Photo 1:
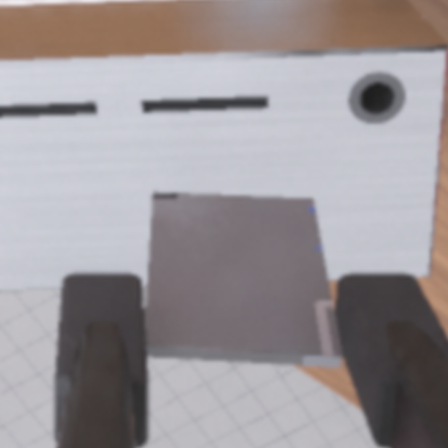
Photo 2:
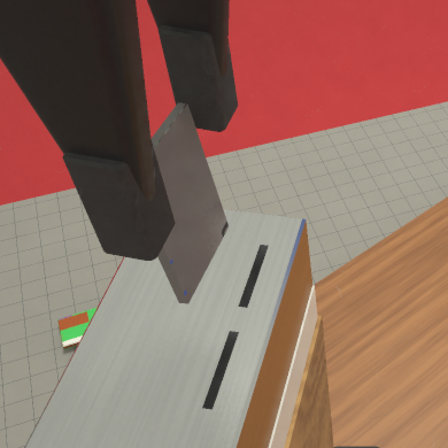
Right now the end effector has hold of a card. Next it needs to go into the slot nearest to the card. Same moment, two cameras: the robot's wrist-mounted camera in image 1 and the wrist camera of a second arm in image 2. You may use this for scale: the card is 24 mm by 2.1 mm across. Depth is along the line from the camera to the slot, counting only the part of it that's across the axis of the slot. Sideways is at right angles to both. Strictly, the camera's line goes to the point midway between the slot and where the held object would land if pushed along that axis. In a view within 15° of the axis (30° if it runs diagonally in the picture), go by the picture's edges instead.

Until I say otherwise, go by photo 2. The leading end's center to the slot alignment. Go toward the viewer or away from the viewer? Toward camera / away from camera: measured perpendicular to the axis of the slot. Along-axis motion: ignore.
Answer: away

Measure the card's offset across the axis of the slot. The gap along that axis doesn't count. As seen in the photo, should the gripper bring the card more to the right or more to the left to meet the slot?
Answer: It should bring it more to the left.

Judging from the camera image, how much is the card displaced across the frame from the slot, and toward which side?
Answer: 4.0 mm toward the right

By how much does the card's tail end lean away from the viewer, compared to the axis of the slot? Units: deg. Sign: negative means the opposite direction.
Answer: 8

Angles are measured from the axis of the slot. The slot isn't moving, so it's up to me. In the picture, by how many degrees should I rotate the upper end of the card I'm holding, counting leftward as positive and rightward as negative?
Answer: -3°

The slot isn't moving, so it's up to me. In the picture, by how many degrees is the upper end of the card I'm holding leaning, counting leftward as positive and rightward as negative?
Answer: 3°
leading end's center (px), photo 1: (232, 199)
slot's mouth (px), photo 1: (205, 104)
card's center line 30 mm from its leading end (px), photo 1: (240, 345)
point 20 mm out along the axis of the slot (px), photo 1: (215, 150)
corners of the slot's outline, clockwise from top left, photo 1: (141, 100), (268, 95), (268, 108), (141, 113)
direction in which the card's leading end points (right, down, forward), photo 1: [0.08, -0.44, 0.89]
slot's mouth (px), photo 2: (221, 368)
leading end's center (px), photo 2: (205, 263)
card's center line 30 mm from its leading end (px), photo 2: (160, 146)
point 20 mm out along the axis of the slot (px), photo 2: (207, 327)
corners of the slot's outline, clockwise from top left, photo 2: (229, 330), (238, 332), (212, 409), (202, 408)
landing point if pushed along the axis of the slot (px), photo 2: (237, 370)
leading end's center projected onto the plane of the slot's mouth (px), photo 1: (203, 82)
